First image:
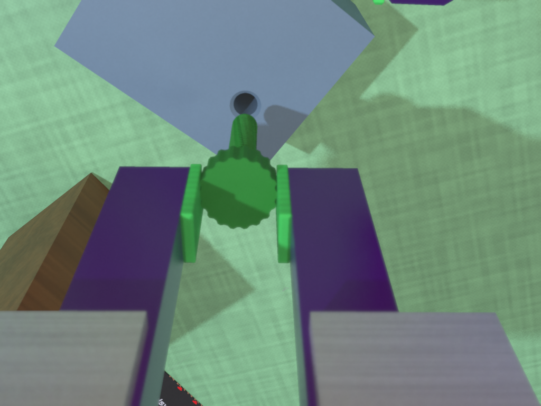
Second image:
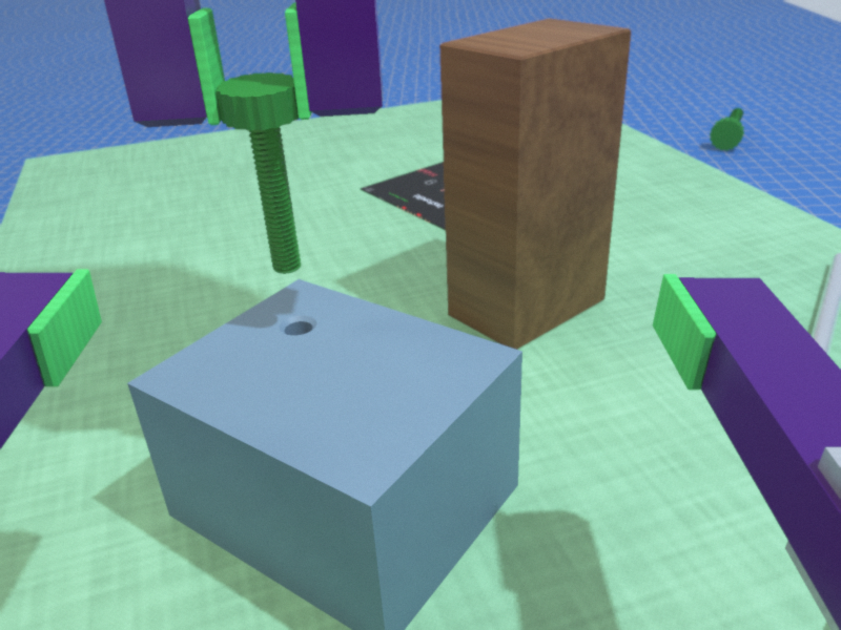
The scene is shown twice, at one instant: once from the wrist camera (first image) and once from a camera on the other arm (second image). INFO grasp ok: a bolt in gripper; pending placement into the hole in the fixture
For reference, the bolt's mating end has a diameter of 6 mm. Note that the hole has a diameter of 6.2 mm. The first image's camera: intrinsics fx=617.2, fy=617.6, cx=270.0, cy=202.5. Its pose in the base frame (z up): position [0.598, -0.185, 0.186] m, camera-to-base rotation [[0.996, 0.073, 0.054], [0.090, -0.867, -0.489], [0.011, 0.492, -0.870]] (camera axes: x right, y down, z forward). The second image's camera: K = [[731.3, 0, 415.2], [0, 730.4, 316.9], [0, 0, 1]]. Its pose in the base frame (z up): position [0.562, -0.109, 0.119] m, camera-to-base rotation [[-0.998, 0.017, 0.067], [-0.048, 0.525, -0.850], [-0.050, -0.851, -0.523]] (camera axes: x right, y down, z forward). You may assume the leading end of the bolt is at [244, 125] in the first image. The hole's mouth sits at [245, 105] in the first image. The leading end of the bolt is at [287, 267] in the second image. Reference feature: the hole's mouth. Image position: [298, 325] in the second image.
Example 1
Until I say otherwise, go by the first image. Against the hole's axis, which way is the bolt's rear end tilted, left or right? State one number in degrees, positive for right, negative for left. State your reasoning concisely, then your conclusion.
Tip at [244, 125]
30 mm back along its center line: [239, 177]
If it were straight, that would be at [240, 185]
The difference has a component of 1.6 px left
At about 5.23 px/mm, that's 1.6 / 5.23 = 0.3 mm
Its rear end leans asin(0.3 / 30) = 1° that way, so its tip points right
=> -1
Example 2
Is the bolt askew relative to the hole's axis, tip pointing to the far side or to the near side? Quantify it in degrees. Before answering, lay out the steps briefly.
Tip at [244, 125]
30 mm back along its center line: [239, 177]
If it were straight, that would be at [240, 185]
The difference has a component of 7.1 px to the near side
At about 4.63 px/mm, that's 7.1 / 4.63 = 1.5 mm
Its rear end leans asin(1.5 / 30) = 3° that way, so its tip points to the far side
=> 3 degrees to the far side
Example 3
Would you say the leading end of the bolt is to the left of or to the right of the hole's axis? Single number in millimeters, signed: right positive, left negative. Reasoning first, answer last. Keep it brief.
Tip at [244, 125], hole at [245, 105]
Gap along the axis ≈ 14.5 mm
Pushed straight in, it lands at [246, 103]
Its miss has a component of 0.7 px right
Scale that way ≈ 3.92 px/mm
Offset = 0.7 / 3.92 = 0.2 mm
=> +0.2
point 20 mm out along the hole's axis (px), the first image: [243, 136]
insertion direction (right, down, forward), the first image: [-0.01, -0.49, 0.87]
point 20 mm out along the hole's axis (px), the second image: [284, 241]
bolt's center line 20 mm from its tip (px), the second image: [272, 176]
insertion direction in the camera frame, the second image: [0.05, 0.85, 0.52]
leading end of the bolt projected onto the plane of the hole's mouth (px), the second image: [296, 326]
